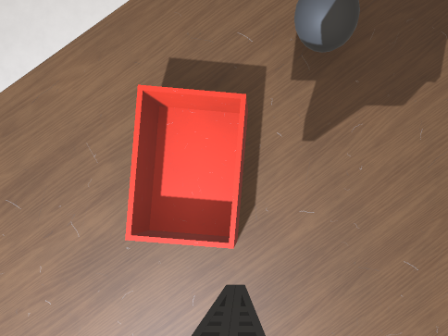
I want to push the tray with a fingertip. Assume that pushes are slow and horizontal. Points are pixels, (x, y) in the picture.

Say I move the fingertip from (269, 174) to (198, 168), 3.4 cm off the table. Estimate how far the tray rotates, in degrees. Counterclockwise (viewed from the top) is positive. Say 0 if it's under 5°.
0
